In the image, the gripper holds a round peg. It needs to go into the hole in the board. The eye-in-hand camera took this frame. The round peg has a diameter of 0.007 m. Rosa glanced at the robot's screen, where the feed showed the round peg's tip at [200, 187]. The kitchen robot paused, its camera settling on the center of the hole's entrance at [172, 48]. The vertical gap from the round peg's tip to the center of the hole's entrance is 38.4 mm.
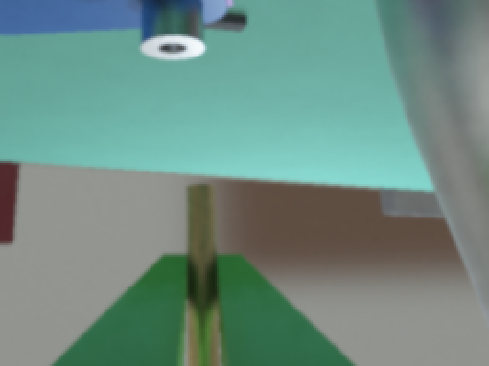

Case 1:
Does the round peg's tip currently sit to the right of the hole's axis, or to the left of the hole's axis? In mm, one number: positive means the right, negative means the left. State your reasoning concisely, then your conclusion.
Tip at [200, 187], hole at [172, 48]
Gap along the axis ≈ 38.4 mm
Pushed straight in, it lands at [197, 43]
Its miss has a component of 25.3 px to the right
Scale that way ≈ 3.67 px/mm
Offset = 25.3 / 3.67 = 6.9 mm
Answer: 6.9
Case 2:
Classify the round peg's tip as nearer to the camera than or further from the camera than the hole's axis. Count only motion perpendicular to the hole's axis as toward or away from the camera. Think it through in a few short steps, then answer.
Tip at [200, 187], hole at [172, 48]
Gap along the axis ≈ 38.4 mm
Pushed straight in, it lands at [197, 43]
Its miss has a component of 4.5 px nearer to the camera
Scale that way ≈ 1.33 px/mm
Offset = 4.5 / 1.33 = 3.4 mm
Answer: nearer
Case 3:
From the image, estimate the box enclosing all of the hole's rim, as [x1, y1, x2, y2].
[158, 43, 186, 53]
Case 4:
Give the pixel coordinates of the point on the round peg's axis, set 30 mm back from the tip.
[202, 317]
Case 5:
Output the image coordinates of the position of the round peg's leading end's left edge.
[186, 187]
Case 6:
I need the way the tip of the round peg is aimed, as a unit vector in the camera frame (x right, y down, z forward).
[-0.02, -0.91, 0.41]
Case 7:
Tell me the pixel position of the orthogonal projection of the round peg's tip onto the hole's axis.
[173, 189]
